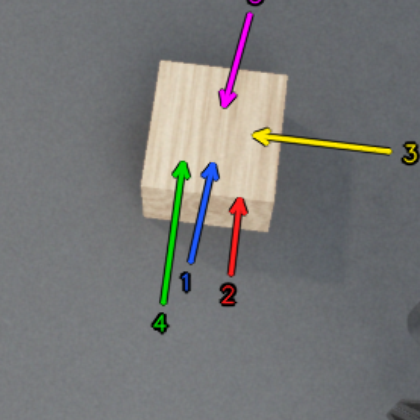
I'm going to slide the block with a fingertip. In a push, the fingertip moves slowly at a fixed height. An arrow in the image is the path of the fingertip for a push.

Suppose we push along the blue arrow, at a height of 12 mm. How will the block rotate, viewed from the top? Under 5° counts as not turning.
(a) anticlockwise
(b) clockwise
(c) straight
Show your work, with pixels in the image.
The push goes from (190, 261) to (212, 165).
In the image, it goes mostly up.
The center of mass is at (214, 147). Projected to the push's height, it's at (214, 153).
The push's line passes through the center of mass.
Pushing up, through the center of mass, slides it with almost no turn.
Answer: c
